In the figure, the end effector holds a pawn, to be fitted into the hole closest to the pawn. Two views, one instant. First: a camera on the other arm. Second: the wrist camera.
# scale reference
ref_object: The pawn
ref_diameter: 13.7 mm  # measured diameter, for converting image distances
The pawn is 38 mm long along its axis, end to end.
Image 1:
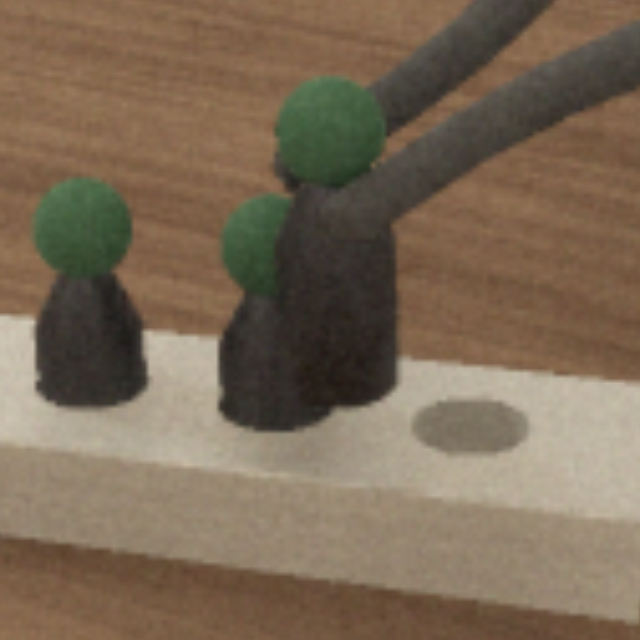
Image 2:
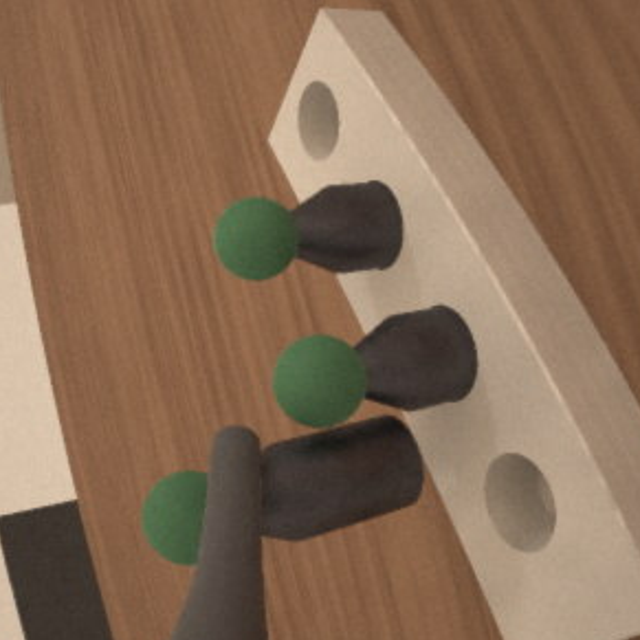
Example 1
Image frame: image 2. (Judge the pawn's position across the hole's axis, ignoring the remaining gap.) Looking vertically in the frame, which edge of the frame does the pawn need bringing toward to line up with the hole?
The bottom edge

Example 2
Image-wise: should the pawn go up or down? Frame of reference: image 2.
Down

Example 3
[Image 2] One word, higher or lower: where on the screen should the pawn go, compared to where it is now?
lower

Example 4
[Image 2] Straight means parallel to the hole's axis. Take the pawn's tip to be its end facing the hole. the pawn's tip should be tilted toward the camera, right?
no

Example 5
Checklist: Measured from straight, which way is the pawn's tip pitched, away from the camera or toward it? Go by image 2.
The tip is pitched 2° toward the camera.

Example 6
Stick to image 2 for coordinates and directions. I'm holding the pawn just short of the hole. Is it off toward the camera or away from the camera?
It's off away from the camera.

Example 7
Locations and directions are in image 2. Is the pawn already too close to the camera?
No
